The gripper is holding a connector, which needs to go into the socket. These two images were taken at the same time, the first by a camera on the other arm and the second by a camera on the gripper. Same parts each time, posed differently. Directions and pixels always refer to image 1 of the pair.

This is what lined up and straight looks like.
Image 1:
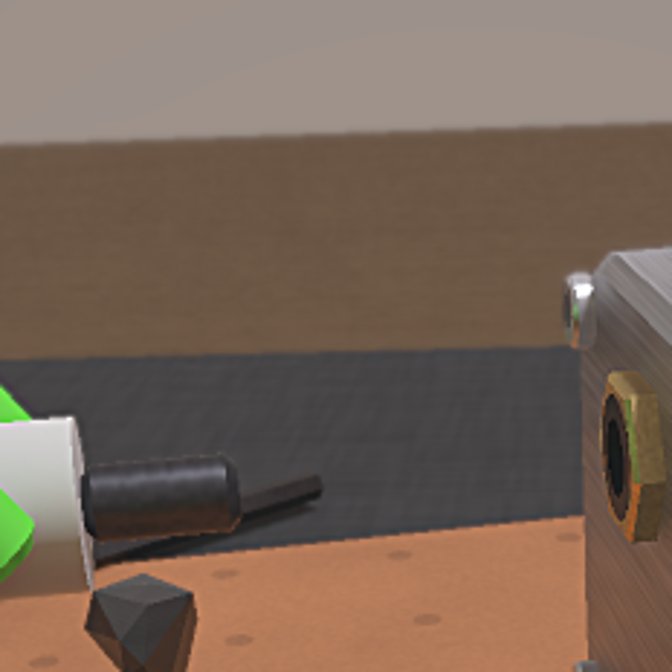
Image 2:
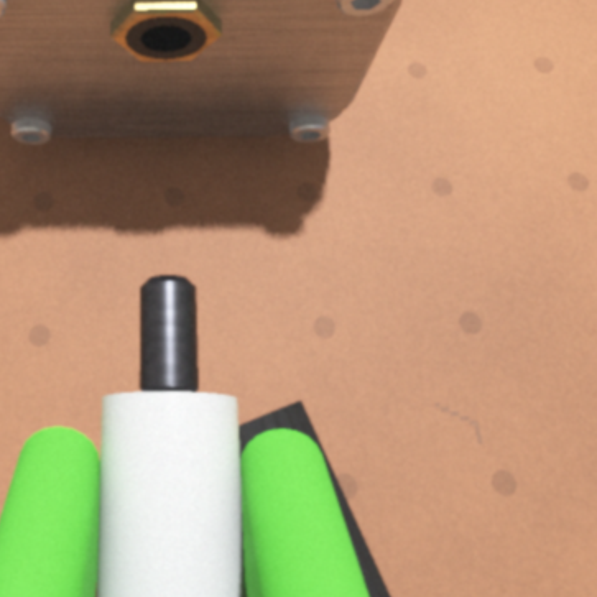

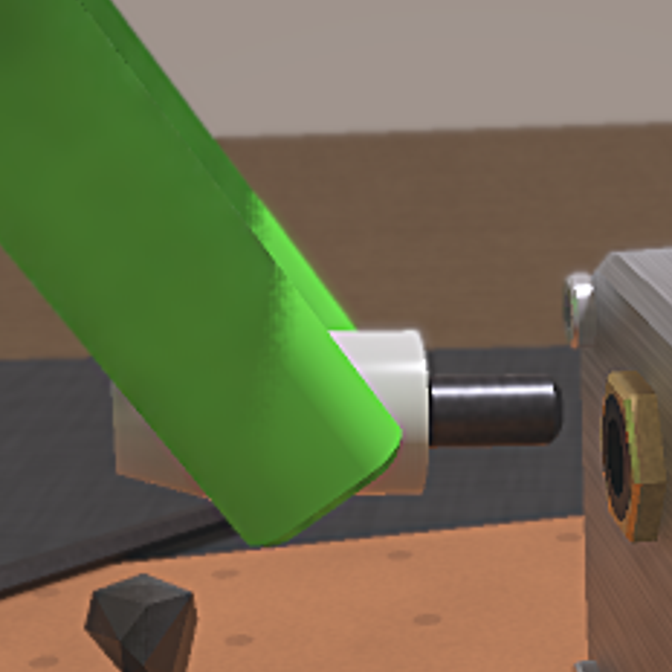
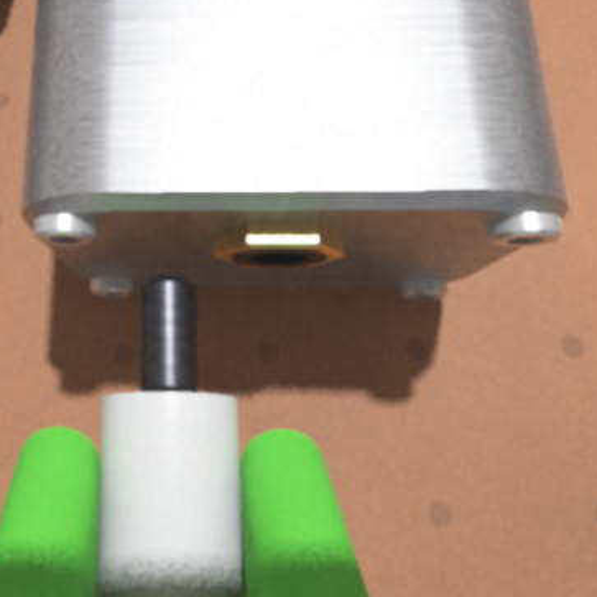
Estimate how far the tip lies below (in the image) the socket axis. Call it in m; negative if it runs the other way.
-0.0040
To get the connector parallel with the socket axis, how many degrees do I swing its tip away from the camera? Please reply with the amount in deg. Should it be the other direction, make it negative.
-2
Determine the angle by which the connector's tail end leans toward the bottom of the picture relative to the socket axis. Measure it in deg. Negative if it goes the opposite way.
-3
